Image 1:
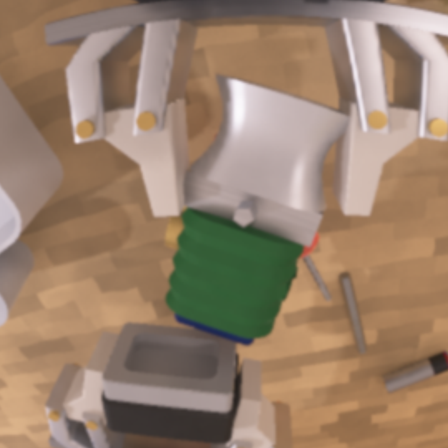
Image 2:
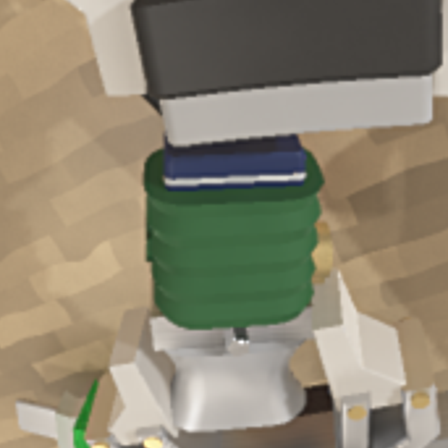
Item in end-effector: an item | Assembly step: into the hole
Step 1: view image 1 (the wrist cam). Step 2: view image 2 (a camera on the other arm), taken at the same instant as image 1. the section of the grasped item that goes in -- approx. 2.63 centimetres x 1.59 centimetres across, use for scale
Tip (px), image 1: (217, 321)
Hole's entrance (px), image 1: (173, 354)
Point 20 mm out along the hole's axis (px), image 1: (173, 303)
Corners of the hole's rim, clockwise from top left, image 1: (135, 331), (220, 340), (216, 380), (121, 370)
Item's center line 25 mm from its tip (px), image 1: (237, 254)
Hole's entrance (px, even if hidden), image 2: (298, 98)
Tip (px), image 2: (232, 136)
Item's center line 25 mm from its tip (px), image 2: (232, 244)
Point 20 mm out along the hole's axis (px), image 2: (308, 197)
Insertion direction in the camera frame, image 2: [-0.10, -0.77, -0.63]
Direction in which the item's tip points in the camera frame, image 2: [0.05, -0.77, -0.63]
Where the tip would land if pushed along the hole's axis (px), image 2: (225, 90)
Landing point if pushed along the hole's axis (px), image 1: (215, 343)
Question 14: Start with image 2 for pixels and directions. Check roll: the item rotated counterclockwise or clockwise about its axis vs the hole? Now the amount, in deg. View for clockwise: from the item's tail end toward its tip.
Clockwise, 10 degrees
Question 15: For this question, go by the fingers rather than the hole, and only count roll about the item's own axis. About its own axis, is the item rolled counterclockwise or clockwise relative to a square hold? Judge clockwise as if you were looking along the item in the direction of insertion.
Clockwise
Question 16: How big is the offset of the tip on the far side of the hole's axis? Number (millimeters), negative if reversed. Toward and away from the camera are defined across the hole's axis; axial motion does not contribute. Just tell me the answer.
9.0
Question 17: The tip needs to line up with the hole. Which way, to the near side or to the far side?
Near side
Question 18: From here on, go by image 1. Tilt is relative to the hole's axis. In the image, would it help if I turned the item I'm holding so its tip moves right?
Yes
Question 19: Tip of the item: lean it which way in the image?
Right
